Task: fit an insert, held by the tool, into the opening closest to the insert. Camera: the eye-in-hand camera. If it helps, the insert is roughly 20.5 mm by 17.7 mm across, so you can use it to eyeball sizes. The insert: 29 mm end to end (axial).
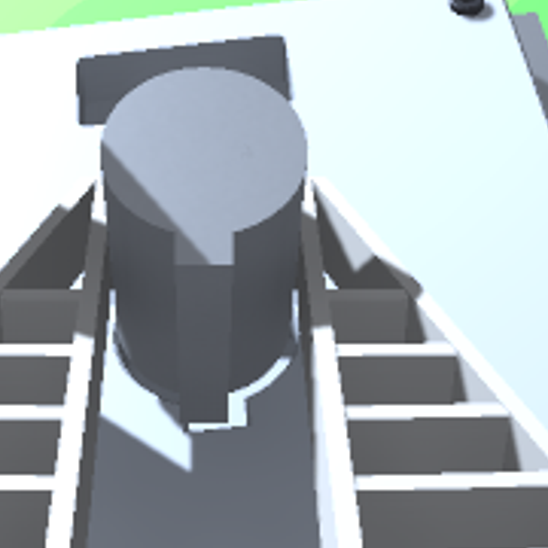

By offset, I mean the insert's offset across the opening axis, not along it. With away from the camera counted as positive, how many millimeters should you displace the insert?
1 mm
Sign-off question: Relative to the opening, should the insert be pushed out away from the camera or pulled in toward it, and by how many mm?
Out away from the camera, 1 mm
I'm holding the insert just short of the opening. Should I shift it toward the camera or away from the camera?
I should shift it away from the camera.
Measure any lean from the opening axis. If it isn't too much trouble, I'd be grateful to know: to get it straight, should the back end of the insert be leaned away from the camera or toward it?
Away
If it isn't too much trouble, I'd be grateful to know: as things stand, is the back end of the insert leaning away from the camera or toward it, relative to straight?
Toward
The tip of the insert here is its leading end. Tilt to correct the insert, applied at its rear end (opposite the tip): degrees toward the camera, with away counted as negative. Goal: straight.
-10°
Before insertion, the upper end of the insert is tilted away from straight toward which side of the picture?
Right
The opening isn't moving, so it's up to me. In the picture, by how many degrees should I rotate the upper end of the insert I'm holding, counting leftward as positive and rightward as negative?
4°
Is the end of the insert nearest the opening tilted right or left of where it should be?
left
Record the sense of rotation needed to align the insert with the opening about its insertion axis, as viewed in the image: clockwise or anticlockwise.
anticlockwise
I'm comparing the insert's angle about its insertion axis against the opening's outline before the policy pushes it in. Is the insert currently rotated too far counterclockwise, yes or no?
No.
